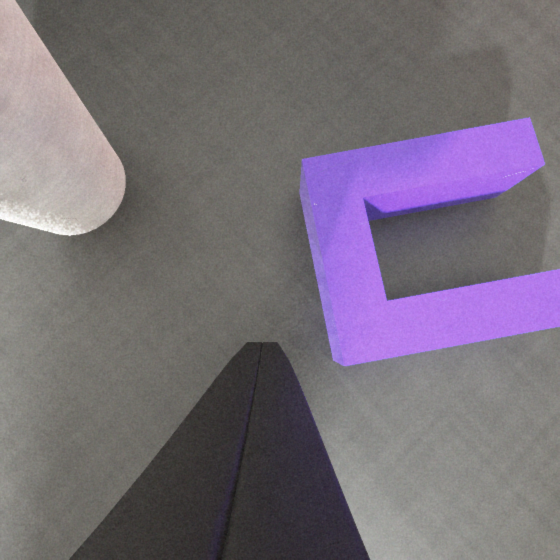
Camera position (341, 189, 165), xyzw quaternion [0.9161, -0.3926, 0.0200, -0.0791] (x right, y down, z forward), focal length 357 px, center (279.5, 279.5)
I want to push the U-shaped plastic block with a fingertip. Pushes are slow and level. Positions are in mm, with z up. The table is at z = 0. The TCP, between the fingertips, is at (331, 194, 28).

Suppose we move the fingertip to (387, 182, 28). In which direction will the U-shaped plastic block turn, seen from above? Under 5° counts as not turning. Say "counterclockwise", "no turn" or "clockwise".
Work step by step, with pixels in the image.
The push goes from (262, 348) to (383, 264).
In the image, it goes mostly right.
The center of mass is at (410, 249). Projected to the push's height, it's at (419, 242).
The push's line passes through the center of mass.
Pushing right, through the center of mass, slides it with almost no turn.
Answer: no turn
